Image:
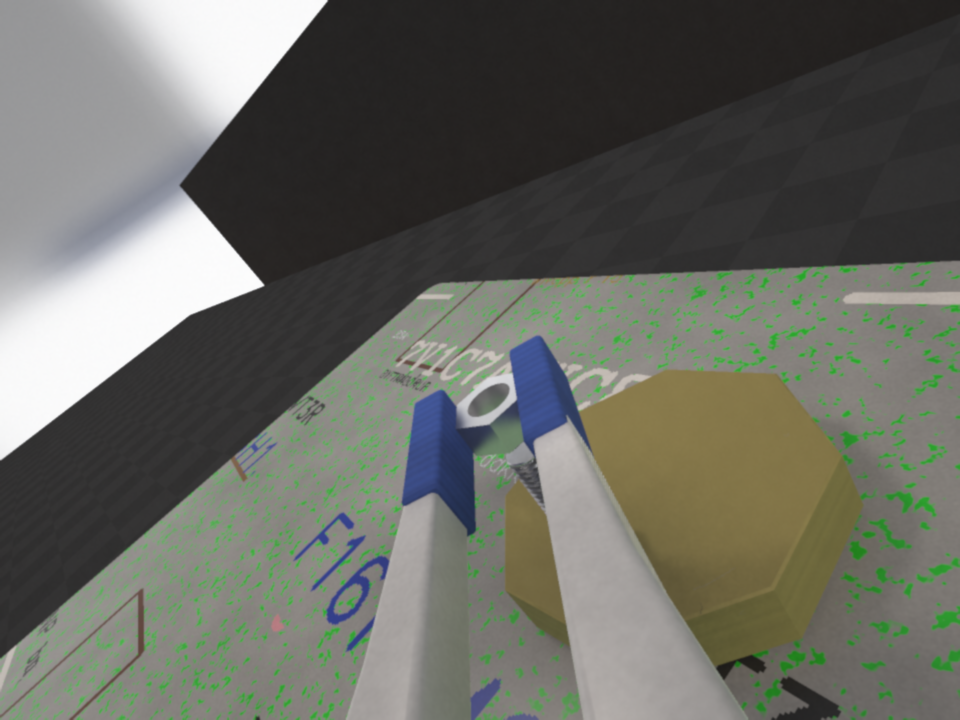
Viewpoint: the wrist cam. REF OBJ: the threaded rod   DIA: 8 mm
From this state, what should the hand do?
It's lined up and straight, so guide it straight on.
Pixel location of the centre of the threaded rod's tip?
(523, 448)
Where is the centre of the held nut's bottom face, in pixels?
(508, 428)
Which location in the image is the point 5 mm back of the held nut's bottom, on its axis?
(493, 407)
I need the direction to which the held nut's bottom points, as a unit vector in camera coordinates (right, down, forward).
[0.52, 0.75, 0.39]
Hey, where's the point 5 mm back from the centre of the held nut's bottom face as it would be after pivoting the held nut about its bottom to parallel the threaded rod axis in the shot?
(493, 407)
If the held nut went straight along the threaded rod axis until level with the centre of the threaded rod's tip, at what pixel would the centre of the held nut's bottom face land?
(523, 448)
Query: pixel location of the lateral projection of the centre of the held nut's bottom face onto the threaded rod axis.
(508, 428)
